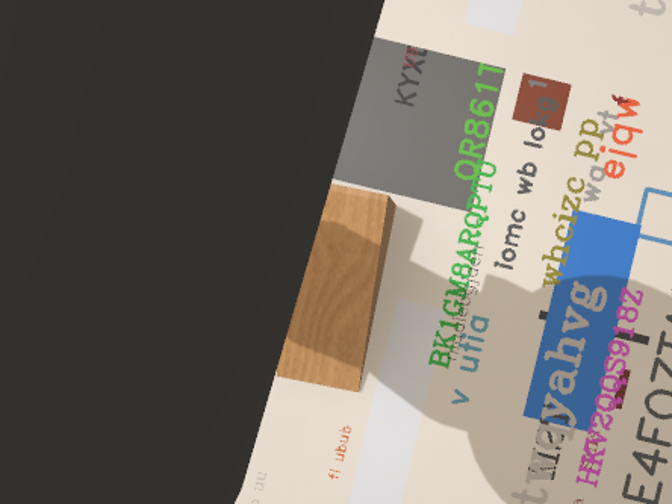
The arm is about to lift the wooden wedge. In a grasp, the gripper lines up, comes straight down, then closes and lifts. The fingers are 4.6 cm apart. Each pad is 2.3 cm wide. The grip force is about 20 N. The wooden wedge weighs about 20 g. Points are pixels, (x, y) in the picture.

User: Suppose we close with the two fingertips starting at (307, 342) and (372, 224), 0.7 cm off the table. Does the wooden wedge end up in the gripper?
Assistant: No
